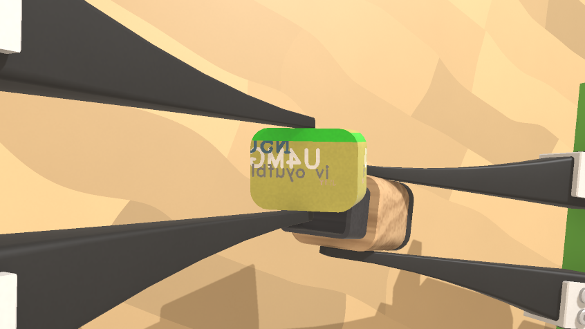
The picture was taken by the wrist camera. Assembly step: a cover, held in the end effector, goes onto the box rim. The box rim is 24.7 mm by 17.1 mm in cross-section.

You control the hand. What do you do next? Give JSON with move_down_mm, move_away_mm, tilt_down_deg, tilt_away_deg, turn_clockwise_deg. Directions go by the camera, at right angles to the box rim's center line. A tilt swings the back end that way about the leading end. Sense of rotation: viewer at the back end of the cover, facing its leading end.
{"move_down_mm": 12.6, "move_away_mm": 0.9, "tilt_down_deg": -7, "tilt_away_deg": 16, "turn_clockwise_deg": 3}
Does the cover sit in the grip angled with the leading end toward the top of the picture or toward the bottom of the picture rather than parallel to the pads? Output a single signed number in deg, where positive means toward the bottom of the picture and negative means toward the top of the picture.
-4
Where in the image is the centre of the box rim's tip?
[315, 207]
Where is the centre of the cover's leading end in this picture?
[317, 166]
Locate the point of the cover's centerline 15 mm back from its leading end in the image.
[305, 169]
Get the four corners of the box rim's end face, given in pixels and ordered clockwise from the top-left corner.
[284, 177], [354, 183], [348, 239], [278, 230]
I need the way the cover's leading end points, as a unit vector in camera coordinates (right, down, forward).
[0.19, -0.06, 0.98]
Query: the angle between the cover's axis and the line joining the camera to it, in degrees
13°
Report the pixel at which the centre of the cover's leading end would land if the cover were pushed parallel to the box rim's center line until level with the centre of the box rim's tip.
[325, 168]
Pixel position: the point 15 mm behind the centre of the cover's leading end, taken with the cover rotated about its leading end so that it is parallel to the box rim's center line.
[292, 160]
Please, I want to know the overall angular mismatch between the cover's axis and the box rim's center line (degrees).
18°
